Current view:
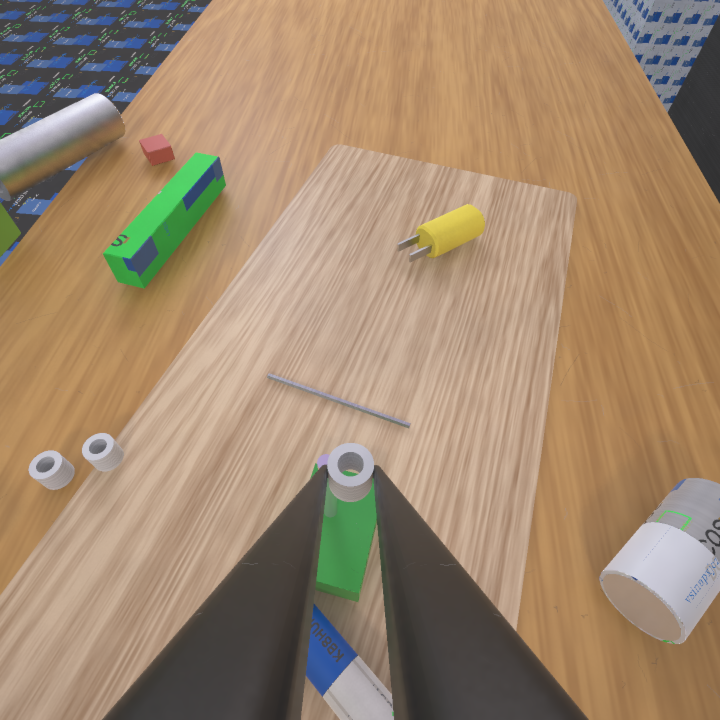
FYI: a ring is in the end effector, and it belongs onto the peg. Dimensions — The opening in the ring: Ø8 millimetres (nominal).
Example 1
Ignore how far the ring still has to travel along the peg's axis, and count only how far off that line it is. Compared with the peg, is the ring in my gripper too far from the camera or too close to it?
It's too close to the camera.

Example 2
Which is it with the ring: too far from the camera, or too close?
Too close to the camera, 10 mm.

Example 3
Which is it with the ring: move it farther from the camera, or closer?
Move it farther from the camera, 10 mm.

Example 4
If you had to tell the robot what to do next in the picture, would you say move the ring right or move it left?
I'd say move it left.

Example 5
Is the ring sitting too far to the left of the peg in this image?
No

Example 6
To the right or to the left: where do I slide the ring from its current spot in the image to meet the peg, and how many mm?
To the left, 8 mm
